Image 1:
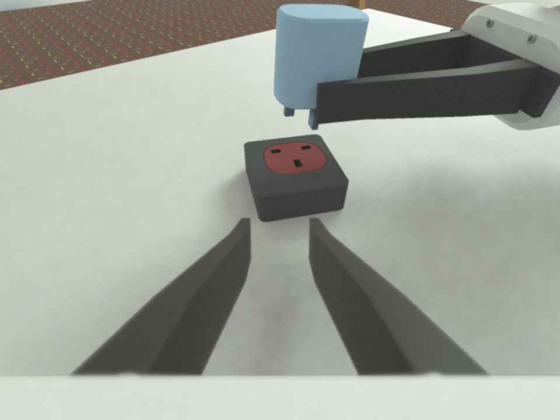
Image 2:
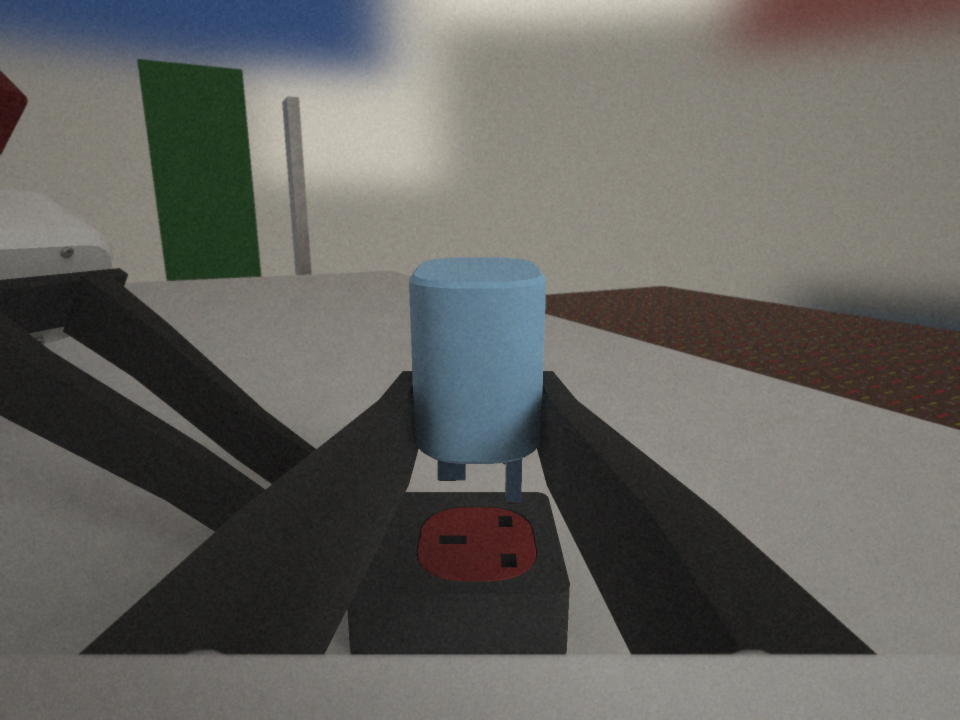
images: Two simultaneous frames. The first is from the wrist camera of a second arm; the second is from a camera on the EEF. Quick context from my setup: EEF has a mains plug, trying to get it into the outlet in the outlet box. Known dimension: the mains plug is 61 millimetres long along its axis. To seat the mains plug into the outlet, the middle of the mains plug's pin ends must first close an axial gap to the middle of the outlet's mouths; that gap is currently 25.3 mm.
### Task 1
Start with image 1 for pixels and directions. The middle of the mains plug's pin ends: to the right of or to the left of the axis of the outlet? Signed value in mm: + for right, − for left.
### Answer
8
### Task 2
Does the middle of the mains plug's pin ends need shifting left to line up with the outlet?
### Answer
Yes
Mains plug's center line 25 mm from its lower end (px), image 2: [477, 397]
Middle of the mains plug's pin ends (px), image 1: [309, 121]
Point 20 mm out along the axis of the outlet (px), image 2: [476, 481]
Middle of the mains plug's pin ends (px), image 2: [477, 478]
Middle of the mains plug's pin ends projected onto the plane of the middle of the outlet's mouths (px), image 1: [306, 155]
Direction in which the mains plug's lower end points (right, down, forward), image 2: [0.00, 0.96, 0.29]
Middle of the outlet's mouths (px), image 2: [476, 539]
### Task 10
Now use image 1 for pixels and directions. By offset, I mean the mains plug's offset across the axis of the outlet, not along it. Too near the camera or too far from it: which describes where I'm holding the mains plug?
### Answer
Too far from it.
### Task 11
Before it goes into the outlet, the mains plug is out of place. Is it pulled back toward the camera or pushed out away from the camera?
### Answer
Pushed out
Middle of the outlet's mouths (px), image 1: [294, 156]
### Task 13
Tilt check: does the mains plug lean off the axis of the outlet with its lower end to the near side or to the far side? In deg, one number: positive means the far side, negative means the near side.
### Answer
-1
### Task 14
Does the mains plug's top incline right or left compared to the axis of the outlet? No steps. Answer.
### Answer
Right
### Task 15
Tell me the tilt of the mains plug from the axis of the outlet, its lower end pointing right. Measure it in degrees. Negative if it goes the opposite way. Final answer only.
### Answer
-3
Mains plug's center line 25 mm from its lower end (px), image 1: [314, 81]
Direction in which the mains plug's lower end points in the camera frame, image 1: [-0.06, 0.73, 0.68]
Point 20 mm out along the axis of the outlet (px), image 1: [295, 130]
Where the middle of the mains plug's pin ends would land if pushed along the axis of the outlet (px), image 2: [477, 555]
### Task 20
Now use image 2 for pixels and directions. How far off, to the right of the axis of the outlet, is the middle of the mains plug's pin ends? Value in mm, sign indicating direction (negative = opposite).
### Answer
0
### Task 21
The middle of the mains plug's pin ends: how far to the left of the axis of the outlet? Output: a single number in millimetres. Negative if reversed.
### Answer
0
